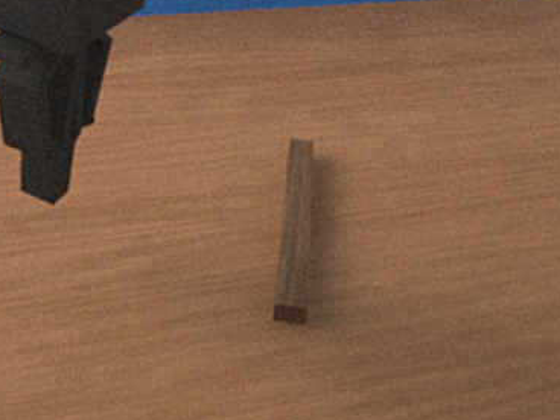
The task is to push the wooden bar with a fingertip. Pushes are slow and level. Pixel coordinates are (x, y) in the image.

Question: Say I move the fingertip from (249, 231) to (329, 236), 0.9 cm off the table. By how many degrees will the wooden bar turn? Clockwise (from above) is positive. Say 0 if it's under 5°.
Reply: -25
